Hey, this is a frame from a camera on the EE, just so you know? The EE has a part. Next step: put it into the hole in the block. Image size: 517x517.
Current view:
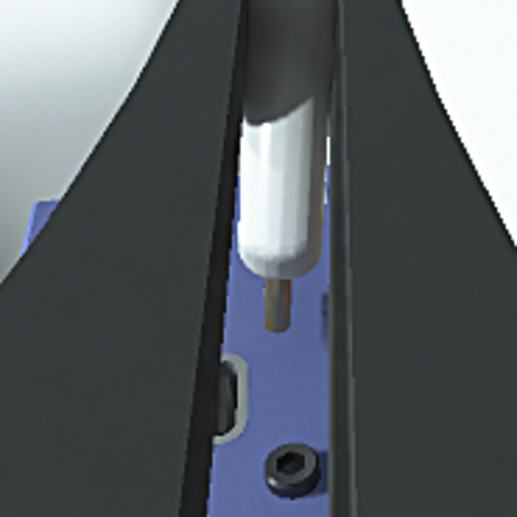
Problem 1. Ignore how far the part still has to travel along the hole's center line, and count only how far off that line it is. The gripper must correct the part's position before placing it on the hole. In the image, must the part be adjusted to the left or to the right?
To the left
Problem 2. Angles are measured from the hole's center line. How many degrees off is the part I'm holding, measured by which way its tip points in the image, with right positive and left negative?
-12°
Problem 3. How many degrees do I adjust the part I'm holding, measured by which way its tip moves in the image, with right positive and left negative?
12°
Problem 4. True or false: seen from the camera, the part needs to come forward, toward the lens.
True
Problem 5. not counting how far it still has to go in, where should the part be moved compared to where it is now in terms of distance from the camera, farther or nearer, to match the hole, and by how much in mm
nearer, 7 mm
